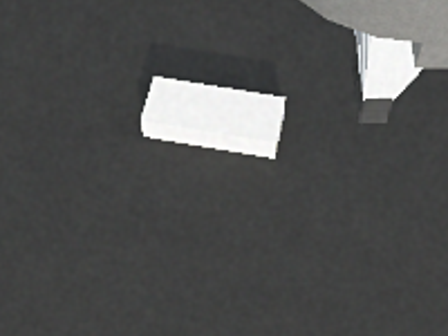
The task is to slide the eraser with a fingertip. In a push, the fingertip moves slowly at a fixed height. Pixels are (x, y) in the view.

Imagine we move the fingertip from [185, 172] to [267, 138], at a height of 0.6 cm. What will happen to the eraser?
It slides, and turns counterclockwise by about 25° (seen from above).
